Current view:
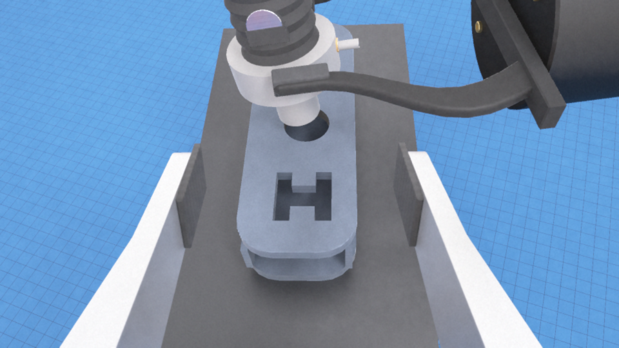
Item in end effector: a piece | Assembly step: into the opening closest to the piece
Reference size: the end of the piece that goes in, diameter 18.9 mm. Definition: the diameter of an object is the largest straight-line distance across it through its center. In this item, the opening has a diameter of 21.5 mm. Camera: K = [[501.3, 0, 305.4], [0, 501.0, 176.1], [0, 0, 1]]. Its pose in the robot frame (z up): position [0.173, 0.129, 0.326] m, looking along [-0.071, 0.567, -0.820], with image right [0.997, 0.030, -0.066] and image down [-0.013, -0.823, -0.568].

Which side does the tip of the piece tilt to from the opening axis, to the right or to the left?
Right
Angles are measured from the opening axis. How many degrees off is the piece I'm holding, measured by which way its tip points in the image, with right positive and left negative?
7°
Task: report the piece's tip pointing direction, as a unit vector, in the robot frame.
[0.14, -0.12, -0.98]
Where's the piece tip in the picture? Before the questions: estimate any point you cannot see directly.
(299,112)
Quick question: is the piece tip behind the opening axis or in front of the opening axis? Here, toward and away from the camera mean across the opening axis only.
In front
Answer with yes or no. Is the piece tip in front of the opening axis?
Yes
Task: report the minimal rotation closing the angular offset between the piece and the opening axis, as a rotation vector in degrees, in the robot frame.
[7, 8, 0]
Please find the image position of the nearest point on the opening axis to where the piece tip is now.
(304,106)
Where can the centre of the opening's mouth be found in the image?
(306,123)
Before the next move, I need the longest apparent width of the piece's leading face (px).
40
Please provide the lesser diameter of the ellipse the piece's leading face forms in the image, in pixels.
26
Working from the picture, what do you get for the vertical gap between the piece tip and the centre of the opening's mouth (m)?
0.012
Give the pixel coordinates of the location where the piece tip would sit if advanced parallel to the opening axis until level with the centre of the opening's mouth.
(301,129)
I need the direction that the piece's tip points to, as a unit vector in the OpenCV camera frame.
[0.20, 0.65, 0.73]
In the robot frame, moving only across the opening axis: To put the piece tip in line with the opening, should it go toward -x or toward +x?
+x
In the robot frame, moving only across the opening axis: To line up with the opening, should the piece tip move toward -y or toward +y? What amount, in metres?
0.003 m +y
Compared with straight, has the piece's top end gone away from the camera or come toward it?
Away
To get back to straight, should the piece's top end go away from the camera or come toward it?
Toward
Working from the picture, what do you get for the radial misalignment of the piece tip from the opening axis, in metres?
0.004
